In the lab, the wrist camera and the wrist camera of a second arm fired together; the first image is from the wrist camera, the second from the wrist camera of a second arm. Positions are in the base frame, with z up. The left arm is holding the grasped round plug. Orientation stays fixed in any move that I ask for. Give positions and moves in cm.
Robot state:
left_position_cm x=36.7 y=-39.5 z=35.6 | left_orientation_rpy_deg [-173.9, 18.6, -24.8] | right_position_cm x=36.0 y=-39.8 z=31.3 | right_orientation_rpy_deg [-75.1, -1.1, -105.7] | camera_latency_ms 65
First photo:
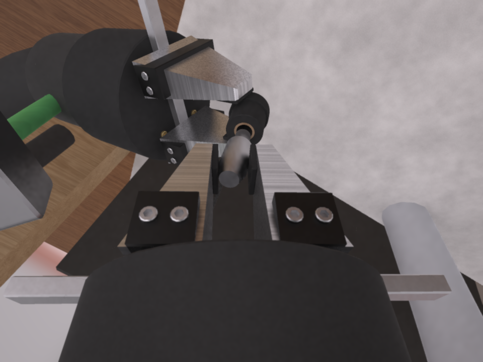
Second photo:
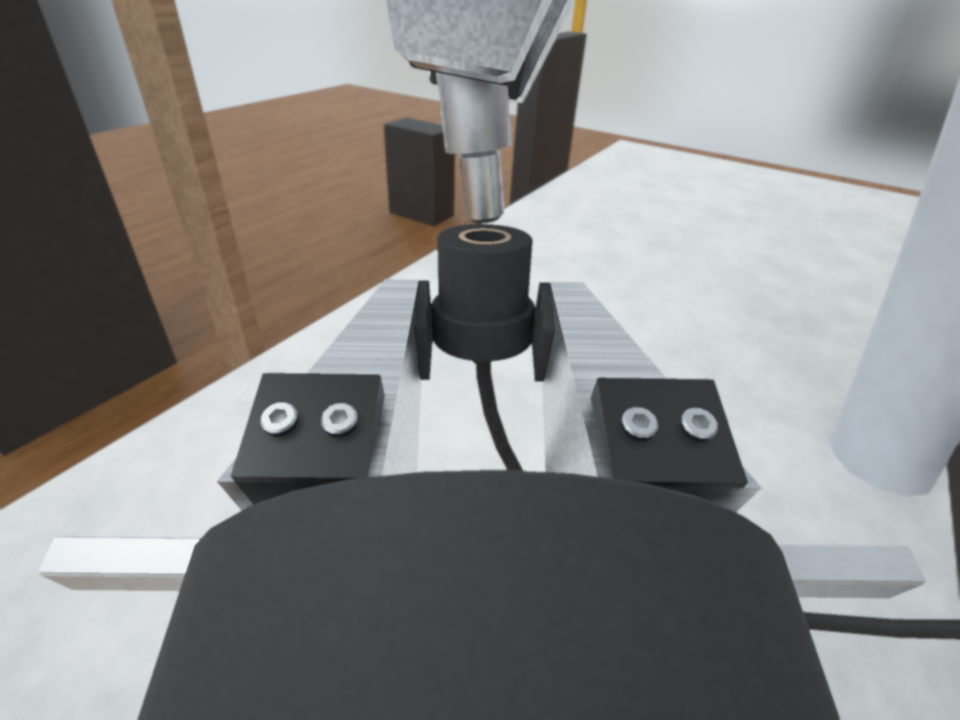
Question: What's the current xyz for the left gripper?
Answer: x=36.7 y=-39.5 z=35.6
